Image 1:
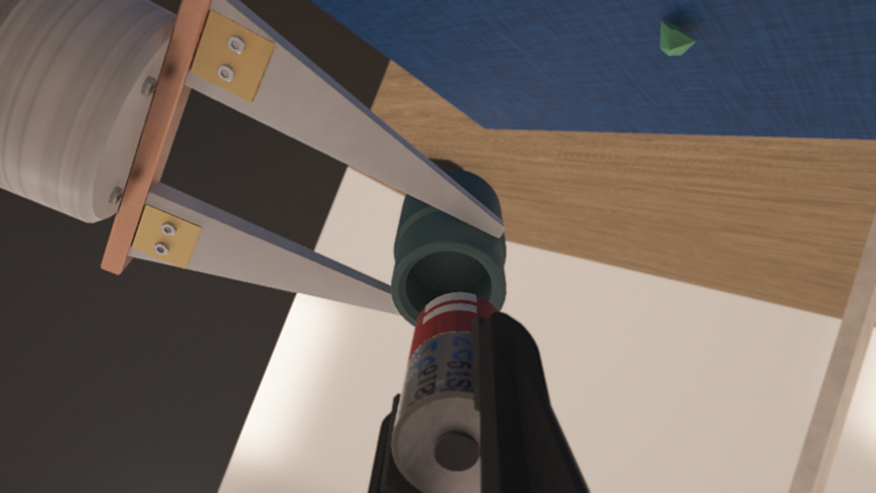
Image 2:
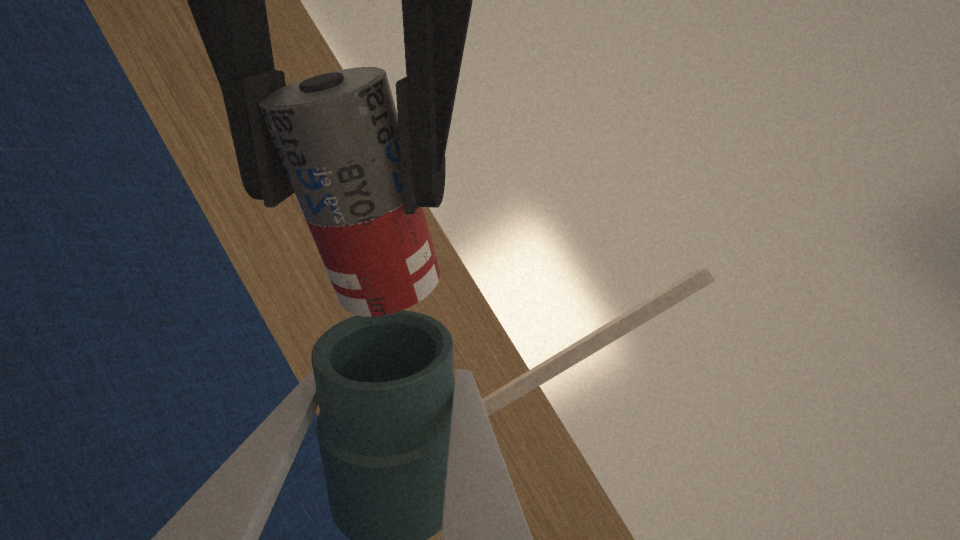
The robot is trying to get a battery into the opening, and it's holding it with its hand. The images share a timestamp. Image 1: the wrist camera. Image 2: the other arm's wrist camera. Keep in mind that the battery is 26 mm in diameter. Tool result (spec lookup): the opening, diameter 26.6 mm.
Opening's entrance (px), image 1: [448, 292]
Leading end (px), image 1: [460, 333]
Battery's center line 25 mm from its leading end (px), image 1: [458, 381]
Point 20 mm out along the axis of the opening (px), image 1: [446, 334]
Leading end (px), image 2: [390, 284]
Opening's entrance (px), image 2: [383, 344]
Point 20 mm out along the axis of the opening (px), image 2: [376, 273]
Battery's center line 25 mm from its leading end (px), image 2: [360, 195]
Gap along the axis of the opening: 14.3 mm
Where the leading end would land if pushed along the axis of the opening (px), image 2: [394, 332]
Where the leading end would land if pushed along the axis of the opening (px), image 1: [460, 304]
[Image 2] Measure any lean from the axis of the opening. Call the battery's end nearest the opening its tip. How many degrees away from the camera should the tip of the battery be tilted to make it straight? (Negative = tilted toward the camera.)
-5°
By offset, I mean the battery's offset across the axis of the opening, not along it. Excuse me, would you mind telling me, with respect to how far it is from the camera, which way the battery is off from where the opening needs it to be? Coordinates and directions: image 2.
Too far from the camera
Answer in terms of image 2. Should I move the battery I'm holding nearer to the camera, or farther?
I should move it nearer.
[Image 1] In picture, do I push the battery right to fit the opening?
No
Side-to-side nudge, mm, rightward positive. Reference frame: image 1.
-3.7 mm
